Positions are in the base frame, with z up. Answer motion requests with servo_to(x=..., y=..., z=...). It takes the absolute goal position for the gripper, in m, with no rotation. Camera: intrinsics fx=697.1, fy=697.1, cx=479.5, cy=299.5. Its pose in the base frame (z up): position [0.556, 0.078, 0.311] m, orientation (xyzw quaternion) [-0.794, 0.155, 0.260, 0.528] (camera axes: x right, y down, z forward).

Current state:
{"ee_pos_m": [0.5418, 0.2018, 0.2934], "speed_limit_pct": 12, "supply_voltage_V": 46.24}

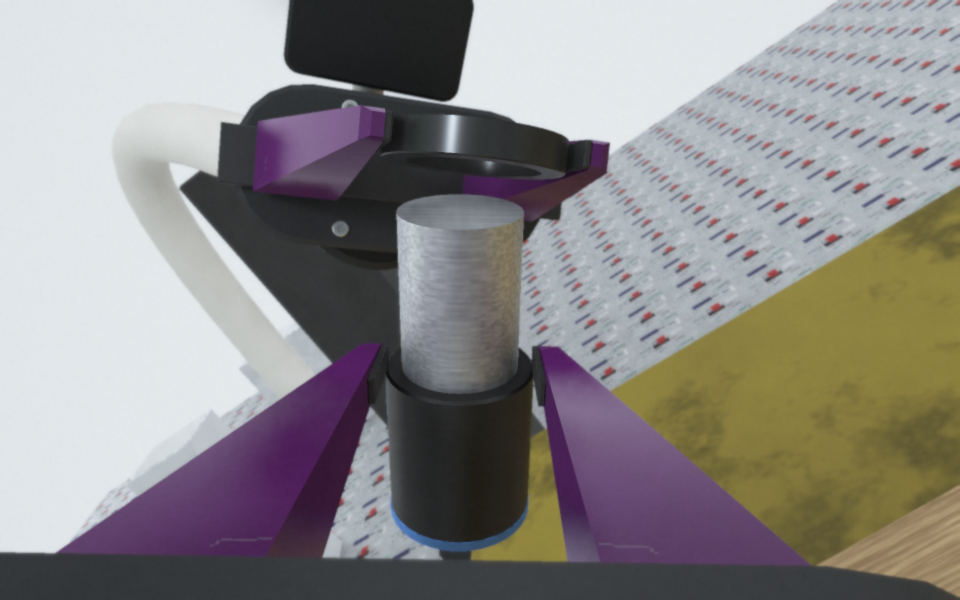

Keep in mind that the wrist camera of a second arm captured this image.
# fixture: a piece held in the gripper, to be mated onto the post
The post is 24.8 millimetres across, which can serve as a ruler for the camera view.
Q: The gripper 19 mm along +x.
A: servo_to(x=0.5608, y=0.2018, z=0.2934)

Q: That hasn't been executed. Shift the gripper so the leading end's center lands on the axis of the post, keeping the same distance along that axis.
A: servo_to(x=0.5399, y=0.2002, z=0.2948)
